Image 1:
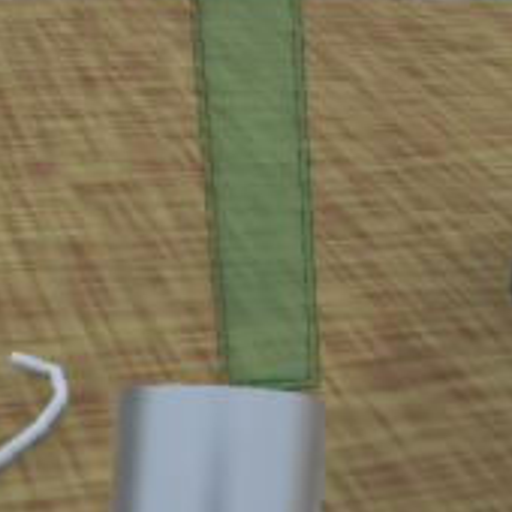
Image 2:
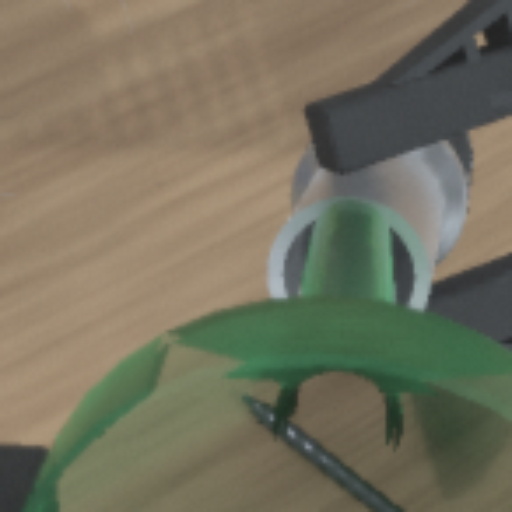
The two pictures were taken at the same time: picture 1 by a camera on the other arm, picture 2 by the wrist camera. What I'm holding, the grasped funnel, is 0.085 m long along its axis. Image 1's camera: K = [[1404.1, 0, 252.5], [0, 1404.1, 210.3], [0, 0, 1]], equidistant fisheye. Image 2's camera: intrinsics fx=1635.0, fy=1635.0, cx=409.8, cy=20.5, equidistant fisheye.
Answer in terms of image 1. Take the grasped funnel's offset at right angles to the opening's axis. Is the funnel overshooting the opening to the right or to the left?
right
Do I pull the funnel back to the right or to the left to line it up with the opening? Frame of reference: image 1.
left
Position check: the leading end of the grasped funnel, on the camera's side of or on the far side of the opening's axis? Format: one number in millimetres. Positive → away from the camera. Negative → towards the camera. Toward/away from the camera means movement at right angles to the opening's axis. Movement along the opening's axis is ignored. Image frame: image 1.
-1.6
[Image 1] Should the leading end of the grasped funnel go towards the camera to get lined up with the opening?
no
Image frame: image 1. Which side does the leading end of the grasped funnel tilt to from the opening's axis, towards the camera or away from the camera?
away
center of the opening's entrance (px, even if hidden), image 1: (220, 397)
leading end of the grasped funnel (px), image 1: (270, 390)
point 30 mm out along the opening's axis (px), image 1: (236, 79)
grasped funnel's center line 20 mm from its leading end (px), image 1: (256, 170)
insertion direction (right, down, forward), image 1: [-0.05, 0.97, -0.24]
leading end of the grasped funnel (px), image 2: (351, 237)
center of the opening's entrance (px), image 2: (348, 276)
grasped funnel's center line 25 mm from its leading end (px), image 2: (345, 318)
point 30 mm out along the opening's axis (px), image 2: (318, 353)
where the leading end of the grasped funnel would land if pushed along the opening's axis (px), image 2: (351, 236)
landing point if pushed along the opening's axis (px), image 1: (270, 397)
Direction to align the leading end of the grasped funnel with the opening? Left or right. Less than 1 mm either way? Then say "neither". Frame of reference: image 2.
neither
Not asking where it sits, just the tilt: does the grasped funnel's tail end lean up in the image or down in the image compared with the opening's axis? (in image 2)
down
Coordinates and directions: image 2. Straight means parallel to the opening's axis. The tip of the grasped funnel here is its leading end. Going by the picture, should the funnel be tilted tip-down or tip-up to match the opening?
tip-down
